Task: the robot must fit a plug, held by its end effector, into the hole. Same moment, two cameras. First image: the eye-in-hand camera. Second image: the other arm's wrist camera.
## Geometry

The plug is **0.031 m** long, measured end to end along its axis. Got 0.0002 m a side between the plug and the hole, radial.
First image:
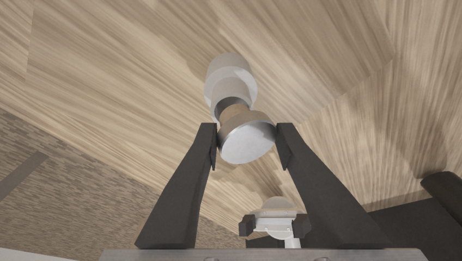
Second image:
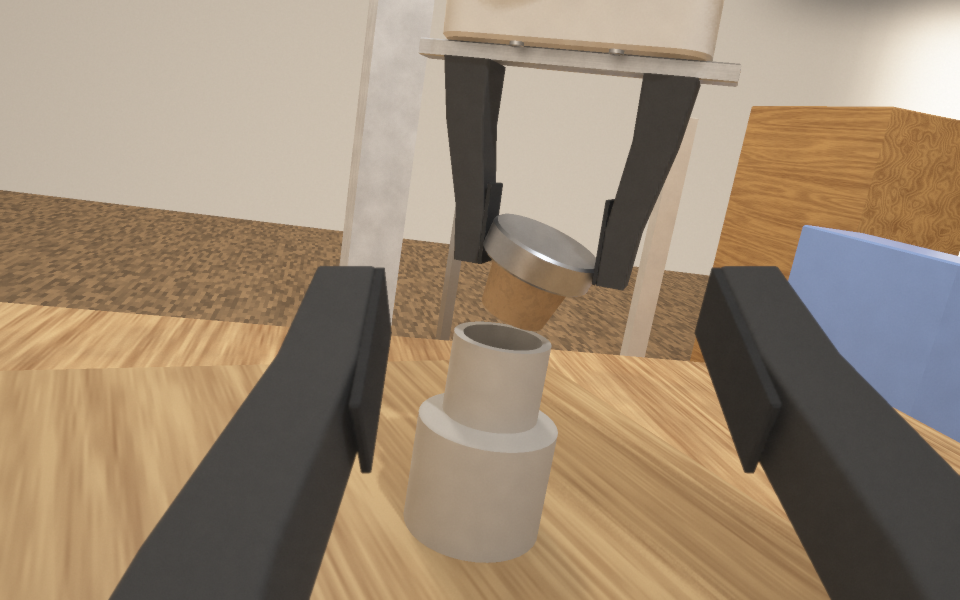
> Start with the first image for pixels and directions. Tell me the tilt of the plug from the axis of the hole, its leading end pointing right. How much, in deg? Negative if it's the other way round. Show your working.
Leading end at [234, 117]
30 mm back along its center line: [249, 144]
If it were straight, that would be at [237, 143]
The difference has a component of 12.8 px right
At about 1.5 px/mm, that's 12.8 / 1.5 = 8.5 mm
Its back end leans asin(8.5 / 30) = 16° that way, so its leading end points left
So: -16
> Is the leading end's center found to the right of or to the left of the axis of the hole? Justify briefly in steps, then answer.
Leading end at [234, 117], hole at [232, 112]
Gap along the axis ≈ 9.9 mm
Pushed straight in, it lands at [233, 110]
Its miss has a component of 2.0 px right
Scale that way ≈ 1.17 px/mm
Offset = 2.0 / 1.17 = 1.7 mm
So: right
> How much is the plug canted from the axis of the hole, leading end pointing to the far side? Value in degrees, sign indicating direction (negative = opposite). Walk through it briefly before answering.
Leading end at [234, 117]
30 mm back along its center line: [249, 144]
If it were straight, that would be at [237, 143]
The difference has a component of 2.9 px to the far side
At about 1.05 px/mm, that's 2.9 / 1.05 = 2.8 mm
Its back end leans asin(2.8 / 30) = 5° that way, so its leading end points to the near side
So: -5
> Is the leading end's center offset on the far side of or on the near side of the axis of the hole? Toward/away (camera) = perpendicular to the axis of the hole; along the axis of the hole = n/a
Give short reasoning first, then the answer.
The first image: leading end at [234, 117], hole at [232, 112]
The second image: leading end at [512, 311], hole at [502, 336]
Let g be the gap along the axis, d the offset away from the first image's camera, and s the offset to the right in the first image
s ≈ 1.7 mm
In the first image it looks 3.9 mm out along the axis: 0.56 g + 0.83 d - 0.01 s = 3.9
In the second image it looks 10.0 mm out along the axis: 0.96 g - 0.28 d - 0.05 s = 10.0
Solving: g = 9.9 mm, d = -2.0 mm
So: near side
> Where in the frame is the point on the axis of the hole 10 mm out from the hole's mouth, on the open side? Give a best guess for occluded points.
[232, 119]
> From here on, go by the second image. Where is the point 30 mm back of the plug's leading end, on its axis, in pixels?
[547, 243]
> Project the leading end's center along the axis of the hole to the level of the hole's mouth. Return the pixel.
[508, 336]
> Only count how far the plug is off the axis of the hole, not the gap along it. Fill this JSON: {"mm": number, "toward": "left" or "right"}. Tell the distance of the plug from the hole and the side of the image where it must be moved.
{"mm": 2.0, "toward": "left"}
